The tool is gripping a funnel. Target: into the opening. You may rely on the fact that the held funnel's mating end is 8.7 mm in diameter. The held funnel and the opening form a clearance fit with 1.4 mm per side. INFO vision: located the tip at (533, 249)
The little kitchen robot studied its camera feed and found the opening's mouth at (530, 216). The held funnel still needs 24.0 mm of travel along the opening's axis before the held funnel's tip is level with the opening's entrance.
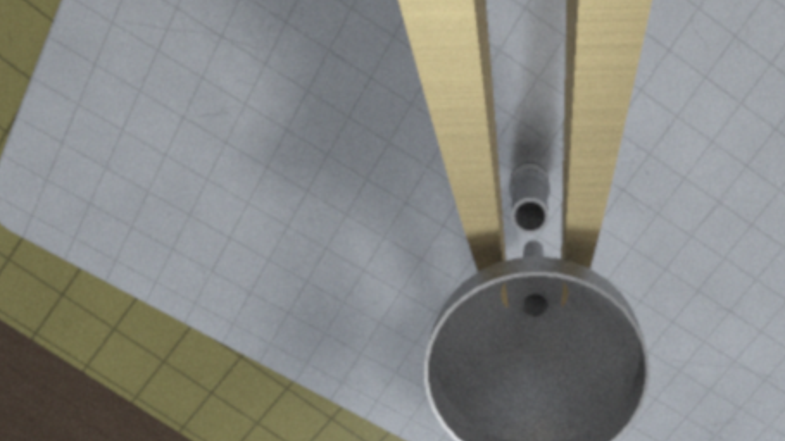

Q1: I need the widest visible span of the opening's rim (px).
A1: 31 px
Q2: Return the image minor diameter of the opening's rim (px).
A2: 30 px
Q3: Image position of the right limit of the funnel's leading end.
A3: (543, 249)
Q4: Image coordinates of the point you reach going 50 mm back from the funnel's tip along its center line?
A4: (535, 308)
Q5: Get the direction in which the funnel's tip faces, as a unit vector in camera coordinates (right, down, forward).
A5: [-0.01, -0.38, 0.92]
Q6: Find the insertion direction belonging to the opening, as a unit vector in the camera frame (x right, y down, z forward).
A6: [-0.01, -0.38, 0.92]
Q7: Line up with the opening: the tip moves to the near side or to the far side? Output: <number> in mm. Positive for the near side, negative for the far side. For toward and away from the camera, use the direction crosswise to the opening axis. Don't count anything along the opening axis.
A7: 4.9
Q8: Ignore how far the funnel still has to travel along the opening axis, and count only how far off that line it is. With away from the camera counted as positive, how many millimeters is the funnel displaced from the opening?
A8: 4.9 mm
